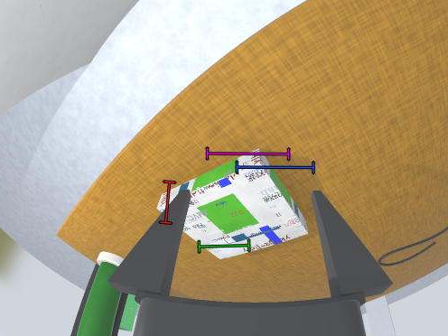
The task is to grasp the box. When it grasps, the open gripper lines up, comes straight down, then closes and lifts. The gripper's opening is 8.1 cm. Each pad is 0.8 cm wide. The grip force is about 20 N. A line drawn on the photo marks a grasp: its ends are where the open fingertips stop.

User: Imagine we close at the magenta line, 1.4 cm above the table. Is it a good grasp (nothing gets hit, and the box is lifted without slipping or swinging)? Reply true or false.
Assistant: false
